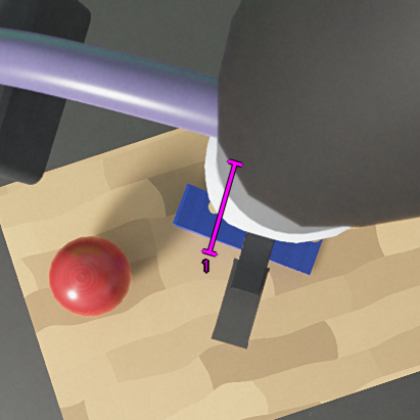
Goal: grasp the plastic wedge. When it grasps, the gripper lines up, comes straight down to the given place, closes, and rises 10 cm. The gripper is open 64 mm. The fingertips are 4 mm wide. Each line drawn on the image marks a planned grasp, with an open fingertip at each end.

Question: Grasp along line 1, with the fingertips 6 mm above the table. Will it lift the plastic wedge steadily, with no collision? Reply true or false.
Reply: true
